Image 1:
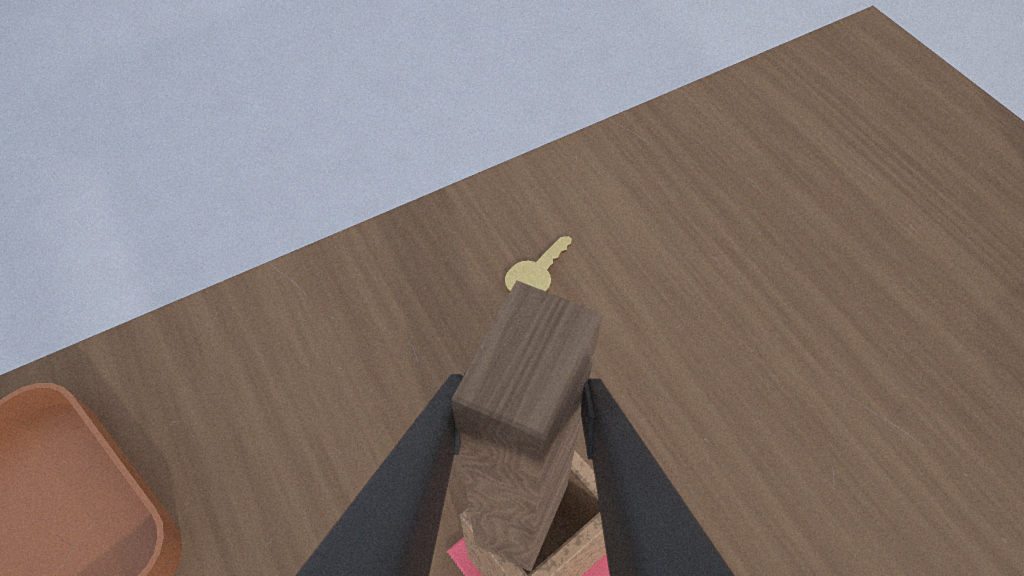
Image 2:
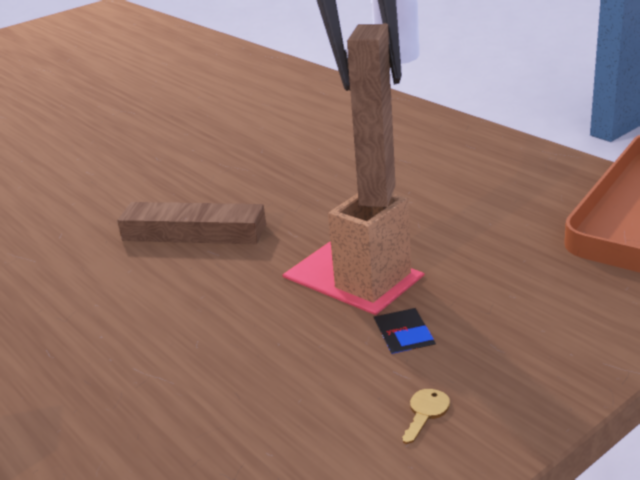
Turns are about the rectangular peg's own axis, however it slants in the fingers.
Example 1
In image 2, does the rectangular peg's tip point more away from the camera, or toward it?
away
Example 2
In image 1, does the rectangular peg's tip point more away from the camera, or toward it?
away
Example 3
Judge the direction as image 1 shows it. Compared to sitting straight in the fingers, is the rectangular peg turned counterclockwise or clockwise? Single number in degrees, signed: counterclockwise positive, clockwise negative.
-23
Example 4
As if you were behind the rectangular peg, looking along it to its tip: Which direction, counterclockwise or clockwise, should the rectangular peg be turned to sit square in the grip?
counterclockwise
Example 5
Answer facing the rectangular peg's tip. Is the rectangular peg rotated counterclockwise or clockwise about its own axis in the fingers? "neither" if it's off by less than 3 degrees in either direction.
counterclockwise
